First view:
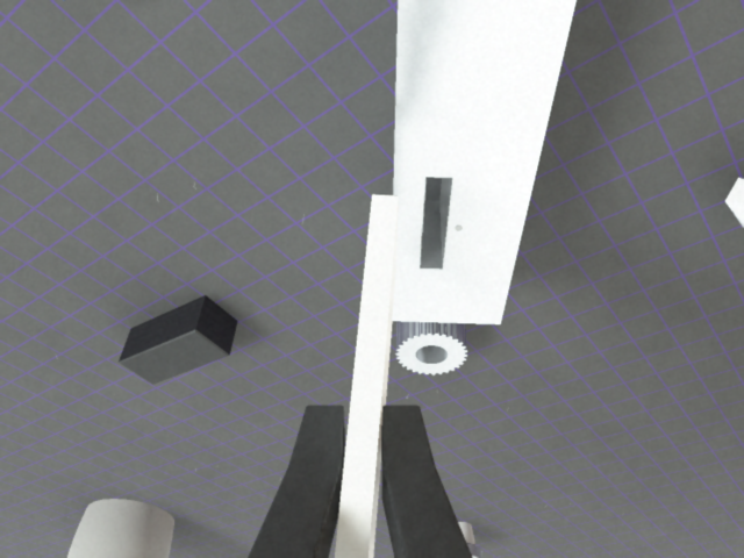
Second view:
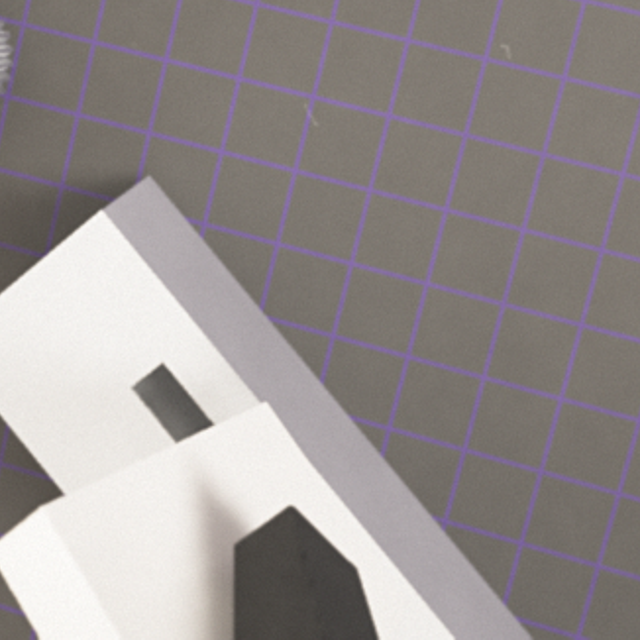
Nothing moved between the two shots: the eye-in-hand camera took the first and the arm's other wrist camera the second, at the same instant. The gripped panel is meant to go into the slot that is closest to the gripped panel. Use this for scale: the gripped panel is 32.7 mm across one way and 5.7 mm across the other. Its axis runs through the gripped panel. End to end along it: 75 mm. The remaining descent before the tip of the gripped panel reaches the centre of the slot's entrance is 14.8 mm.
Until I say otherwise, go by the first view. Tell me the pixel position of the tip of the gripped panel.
[385, 232]

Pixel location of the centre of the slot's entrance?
[435, 226]

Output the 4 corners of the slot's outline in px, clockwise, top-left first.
[426, 177], [452, 178], [442, 269], [419, 268]

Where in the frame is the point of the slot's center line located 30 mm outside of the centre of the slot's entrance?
[437, 313]

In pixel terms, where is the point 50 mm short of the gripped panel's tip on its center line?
[366, 440]

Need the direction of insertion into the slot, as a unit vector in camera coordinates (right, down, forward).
[0.04, -0.74, 0.67]

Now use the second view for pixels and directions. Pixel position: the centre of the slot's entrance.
[214, 457]

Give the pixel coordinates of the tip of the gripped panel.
[319, 510]

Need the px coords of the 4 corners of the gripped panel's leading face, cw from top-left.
[236, 425], [266, 401], [406, 602], [374, 626]

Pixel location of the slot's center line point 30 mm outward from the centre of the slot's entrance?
[179, 553]

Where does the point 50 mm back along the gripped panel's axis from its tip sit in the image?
[220, 616]

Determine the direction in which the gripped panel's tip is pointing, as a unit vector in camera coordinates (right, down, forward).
[0.27, 0.18, 0.95]

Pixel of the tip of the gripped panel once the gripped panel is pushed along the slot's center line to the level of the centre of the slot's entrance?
[324, 466]

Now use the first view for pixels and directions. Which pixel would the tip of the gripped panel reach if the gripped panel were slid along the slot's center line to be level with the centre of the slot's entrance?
[387, 192]

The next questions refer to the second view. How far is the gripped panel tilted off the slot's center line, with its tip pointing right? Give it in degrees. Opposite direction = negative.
11

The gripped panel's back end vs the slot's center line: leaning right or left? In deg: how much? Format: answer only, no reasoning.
left, 11 deg

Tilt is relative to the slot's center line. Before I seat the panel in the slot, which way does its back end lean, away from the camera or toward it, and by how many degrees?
Toward the camera, by 12 degrees.

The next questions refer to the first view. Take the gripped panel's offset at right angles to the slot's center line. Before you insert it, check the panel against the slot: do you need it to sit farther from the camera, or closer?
Farther

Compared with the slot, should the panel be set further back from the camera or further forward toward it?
Further back
